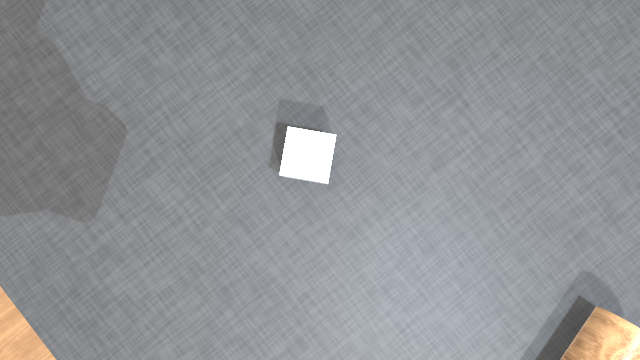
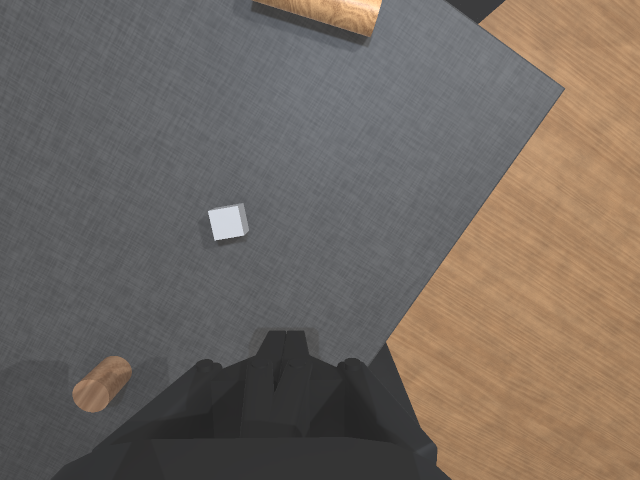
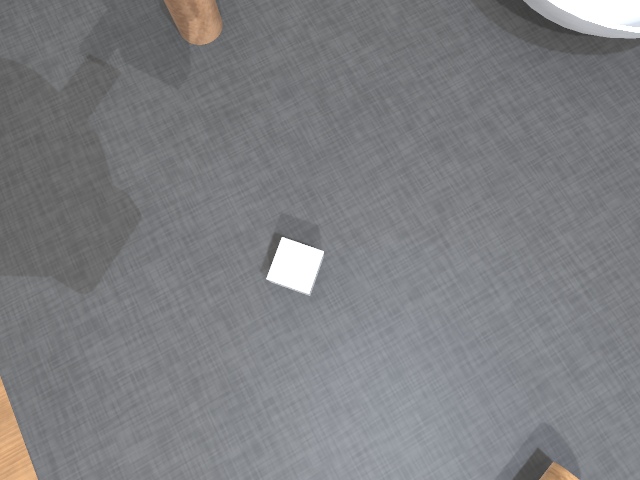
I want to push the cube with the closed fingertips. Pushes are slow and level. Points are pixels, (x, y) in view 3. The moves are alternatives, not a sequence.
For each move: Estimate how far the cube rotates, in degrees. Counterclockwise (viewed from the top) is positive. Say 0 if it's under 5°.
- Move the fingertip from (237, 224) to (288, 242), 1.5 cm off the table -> -23
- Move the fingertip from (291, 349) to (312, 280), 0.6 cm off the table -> 35
